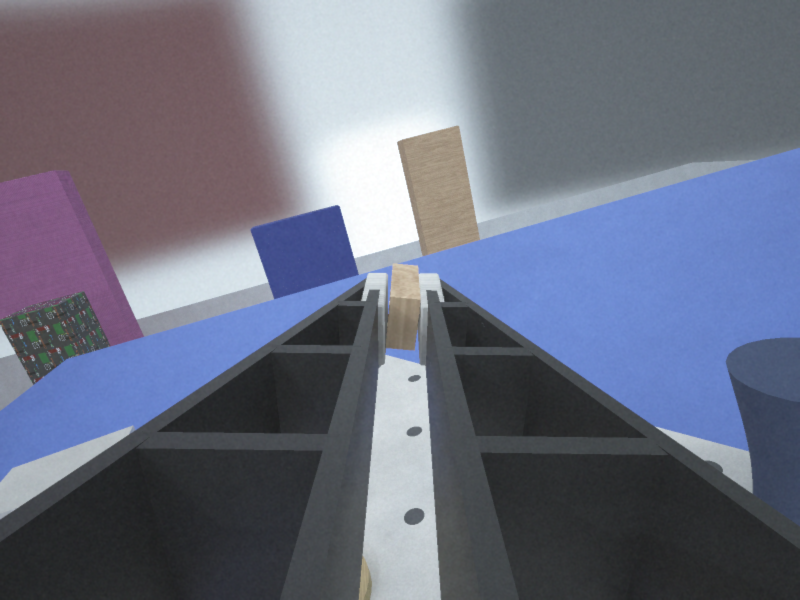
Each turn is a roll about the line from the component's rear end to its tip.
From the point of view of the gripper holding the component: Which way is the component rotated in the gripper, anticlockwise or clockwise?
Clockwise
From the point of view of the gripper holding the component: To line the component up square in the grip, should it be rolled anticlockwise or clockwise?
Anticlockwise
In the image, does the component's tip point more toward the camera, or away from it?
Away
